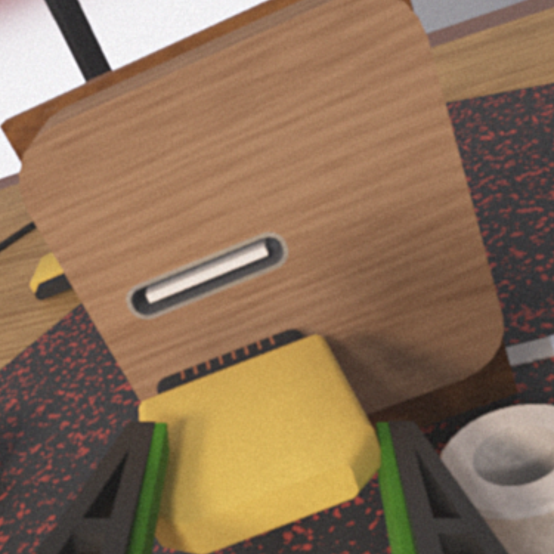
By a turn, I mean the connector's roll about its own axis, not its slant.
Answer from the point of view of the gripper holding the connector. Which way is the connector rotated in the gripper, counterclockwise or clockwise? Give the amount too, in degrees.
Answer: 19° counterclockwise
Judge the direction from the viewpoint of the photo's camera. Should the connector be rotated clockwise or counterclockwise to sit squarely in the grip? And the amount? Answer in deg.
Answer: 19° clockwise
